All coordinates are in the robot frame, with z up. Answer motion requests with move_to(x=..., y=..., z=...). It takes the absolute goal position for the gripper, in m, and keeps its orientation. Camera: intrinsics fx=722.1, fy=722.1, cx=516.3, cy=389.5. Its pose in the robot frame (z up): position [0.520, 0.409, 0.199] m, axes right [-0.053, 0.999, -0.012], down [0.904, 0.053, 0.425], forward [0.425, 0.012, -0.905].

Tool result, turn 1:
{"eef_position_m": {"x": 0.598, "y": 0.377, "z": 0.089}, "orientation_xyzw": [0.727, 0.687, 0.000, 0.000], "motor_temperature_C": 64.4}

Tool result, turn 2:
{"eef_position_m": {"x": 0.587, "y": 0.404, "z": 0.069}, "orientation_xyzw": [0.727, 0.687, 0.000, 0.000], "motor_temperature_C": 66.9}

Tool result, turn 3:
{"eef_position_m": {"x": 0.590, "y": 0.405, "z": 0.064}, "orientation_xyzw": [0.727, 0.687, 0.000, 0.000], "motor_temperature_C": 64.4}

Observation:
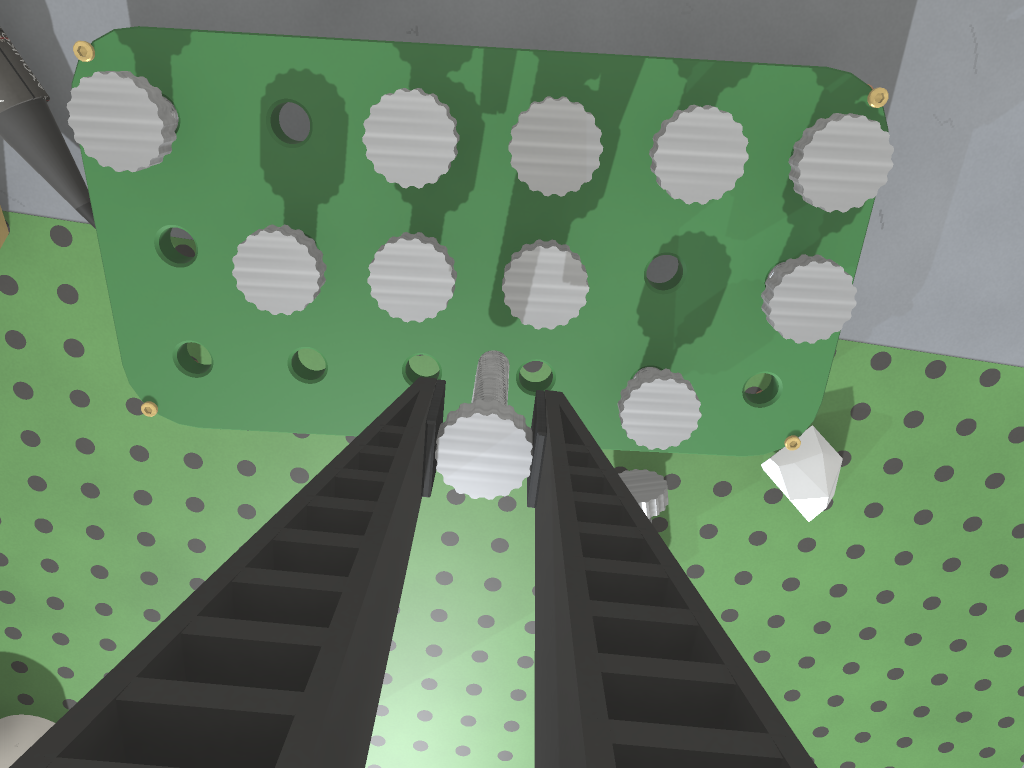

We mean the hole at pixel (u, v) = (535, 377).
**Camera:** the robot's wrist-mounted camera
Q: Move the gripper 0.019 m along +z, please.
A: move_to(x=0.590, y=0.405, z=0.083)
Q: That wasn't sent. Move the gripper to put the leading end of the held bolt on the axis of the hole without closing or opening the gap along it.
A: move_to(x=0.596, y=0.416, z=0.064)
